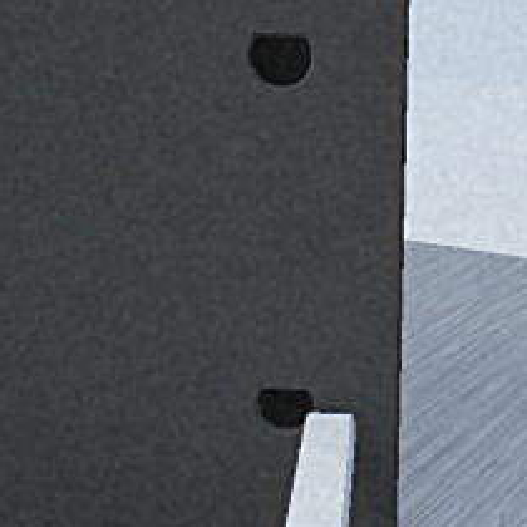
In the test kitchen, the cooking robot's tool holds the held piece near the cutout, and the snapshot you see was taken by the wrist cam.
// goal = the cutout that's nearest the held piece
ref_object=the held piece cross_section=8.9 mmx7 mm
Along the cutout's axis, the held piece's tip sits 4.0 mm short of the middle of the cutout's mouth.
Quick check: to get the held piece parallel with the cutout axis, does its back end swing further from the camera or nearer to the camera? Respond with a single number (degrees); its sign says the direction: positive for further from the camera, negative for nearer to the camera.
1.2
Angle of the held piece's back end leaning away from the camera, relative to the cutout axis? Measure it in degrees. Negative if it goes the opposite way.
-1.2
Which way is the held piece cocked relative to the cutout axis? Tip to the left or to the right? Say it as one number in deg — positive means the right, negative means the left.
-0.8
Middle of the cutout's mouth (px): (285, 406)
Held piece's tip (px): (330, 426)
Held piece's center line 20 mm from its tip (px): (323, 475)
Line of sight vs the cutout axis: 23.7 deg
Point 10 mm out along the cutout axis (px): (278, 429)
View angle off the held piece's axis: 23.1 deg
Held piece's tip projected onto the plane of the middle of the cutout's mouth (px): (331, 417)
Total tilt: 1.4 deg
